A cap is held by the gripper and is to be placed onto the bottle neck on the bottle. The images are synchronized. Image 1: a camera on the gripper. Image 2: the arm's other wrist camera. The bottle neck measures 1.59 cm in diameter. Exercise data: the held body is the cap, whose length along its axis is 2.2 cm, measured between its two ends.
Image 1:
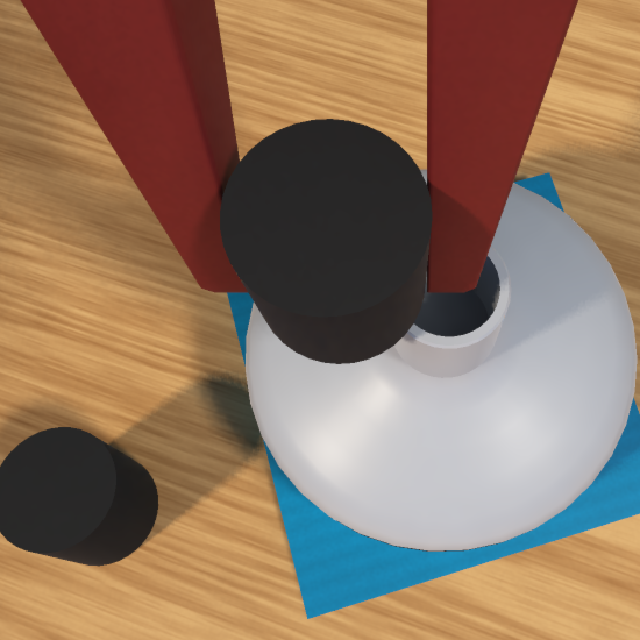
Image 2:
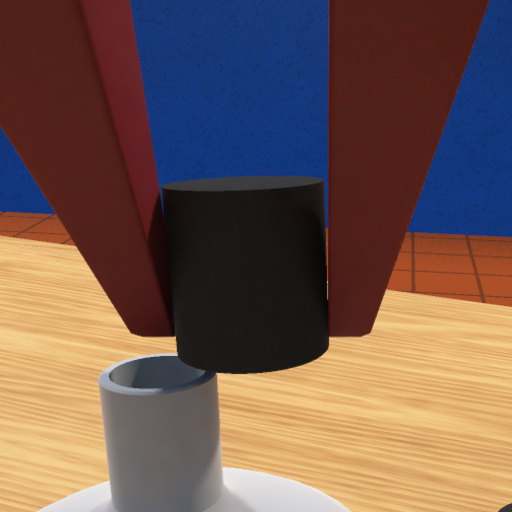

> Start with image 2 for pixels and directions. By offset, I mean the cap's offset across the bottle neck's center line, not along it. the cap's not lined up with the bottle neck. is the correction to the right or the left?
to the left

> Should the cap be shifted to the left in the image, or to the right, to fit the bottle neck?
It should be shifted to the left.

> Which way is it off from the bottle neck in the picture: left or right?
Right
